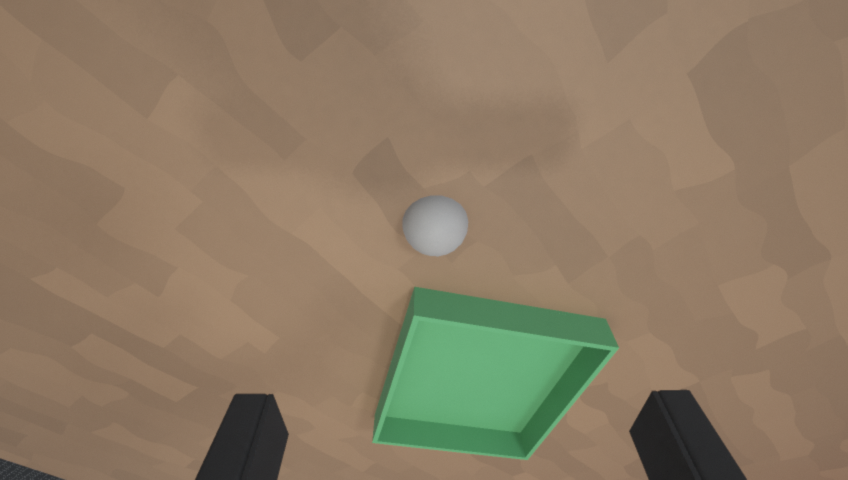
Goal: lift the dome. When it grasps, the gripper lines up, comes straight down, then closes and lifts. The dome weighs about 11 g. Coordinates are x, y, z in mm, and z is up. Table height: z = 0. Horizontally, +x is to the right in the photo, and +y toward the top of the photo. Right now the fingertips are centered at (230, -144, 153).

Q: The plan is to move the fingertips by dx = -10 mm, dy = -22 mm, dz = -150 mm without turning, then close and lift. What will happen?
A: A finger catches its edge, and pushes it aside.

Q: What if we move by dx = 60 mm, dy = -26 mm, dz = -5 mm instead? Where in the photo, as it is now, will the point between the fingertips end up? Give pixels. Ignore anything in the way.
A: (645, 441)

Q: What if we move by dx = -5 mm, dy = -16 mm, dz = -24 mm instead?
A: (437, 371)
